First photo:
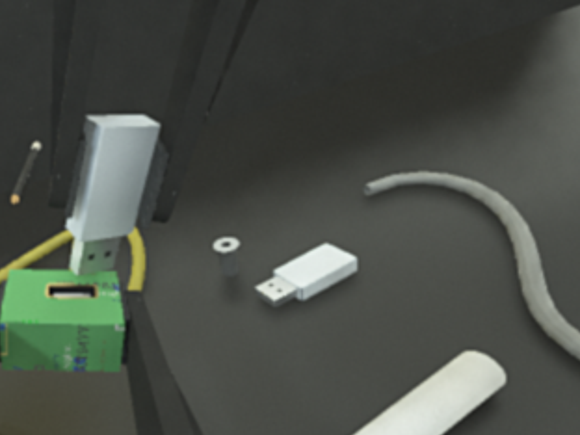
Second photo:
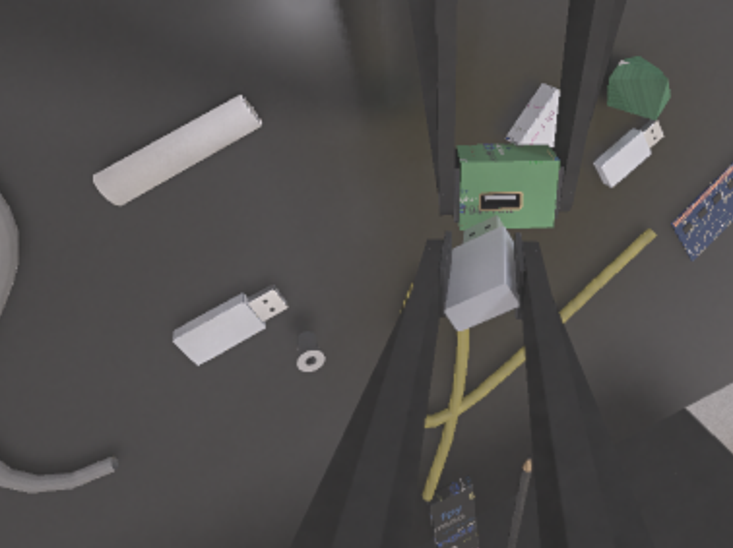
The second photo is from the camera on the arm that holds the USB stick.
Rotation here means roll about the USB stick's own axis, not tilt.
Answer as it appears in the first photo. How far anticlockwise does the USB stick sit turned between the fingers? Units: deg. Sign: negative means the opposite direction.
+29

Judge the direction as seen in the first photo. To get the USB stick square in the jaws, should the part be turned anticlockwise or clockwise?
Clockwise

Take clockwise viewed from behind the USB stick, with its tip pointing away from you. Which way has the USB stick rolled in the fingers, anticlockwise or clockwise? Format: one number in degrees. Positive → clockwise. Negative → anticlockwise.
-29

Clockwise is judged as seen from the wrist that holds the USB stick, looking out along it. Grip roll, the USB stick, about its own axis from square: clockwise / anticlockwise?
Anticlockwise
